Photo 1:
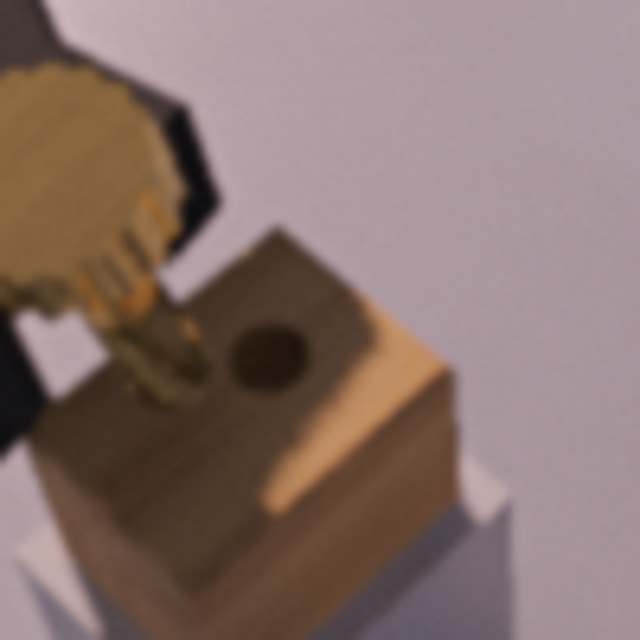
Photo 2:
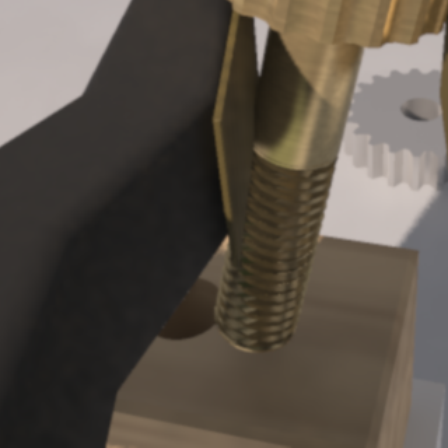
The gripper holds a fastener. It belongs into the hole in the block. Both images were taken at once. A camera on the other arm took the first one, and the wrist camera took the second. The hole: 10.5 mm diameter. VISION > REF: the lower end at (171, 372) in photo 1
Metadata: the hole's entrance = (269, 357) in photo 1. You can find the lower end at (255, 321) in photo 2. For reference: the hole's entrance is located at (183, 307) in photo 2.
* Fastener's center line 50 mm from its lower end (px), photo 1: (49, 189)
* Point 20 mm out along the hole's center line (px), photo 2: (167, 183)
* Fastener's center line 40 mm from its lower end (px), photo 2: (319, 26)
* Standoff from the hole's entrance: 4.8 mm
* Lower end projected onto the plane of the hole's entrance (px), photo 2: (257, 349)
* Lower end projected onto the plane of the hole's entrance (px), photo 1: (176, 393)
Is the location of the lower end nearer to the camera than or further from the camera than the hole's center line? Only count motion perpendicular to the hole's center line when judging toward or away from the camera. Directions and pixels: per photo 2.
Nearer
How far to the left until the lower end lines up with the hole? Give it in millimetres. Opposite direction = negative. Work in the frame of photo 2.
8.5
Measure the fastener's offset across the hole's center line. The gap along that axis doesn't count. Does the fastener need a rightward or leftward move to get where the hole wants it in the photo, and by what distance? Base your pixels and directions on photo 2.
Leftward, 8.5 mm
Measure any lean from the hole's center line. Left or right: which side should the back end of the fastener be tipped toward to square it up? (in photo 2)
Left
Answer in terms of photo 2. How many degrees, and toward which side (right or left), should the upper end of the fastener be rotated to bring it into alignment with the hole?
12° to the left
